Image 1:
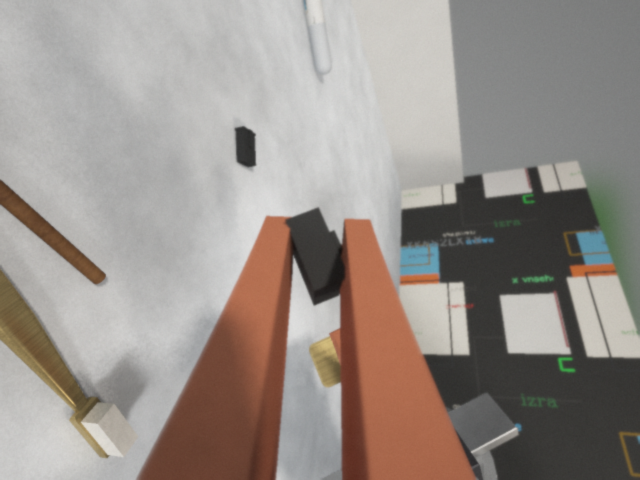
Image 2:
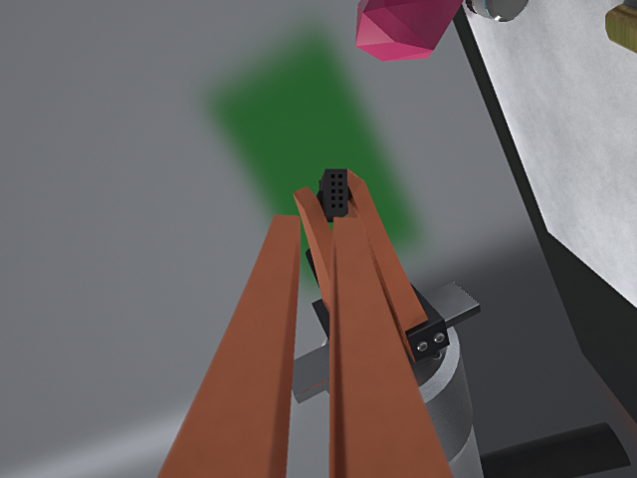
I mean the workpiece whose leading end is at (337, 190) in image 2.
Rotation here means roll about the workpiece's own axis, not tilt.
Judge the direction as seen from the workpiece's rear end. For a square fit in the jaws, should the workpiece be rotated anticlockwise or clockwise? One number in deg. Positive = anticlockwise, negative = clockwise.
-24
